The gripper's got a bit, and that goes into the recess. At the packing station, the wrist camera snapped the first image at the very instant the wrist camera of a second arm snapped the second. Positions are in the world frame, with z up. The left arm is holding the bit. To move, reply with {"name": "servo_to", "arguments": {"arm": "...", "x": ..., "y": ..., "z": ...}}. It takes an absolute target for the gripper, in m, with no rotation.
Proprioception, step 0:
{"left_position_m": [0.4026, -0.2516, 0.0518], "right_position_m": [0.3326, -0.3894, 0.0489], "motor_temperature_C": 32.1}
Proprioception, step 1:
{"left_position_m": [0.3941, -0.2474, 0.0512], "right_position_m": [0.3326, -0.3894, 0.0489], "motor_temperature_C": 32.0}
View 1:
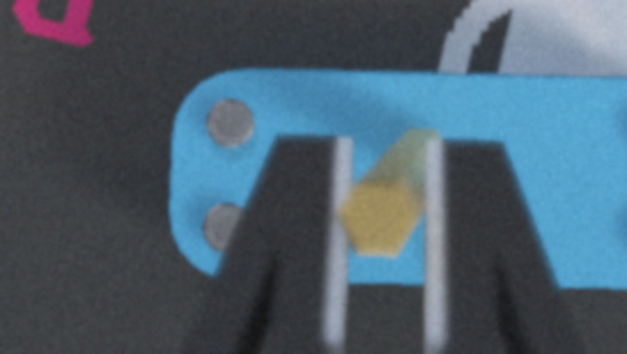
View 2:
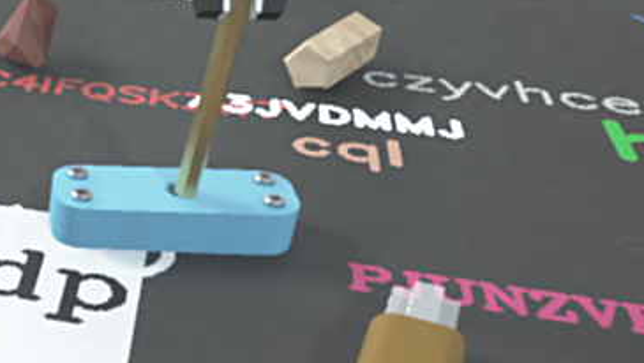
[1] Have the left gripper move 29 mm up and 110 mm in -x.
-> {"name": "servo_to", "arguments": {"arm": "left", "x": 0.2841, "y": -0.2474, "z": 0.0802}}

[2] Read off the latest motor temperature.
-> 32.0 C

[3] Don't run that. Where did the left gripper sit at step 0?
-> [0.4026, -0.2516, 0.0518]
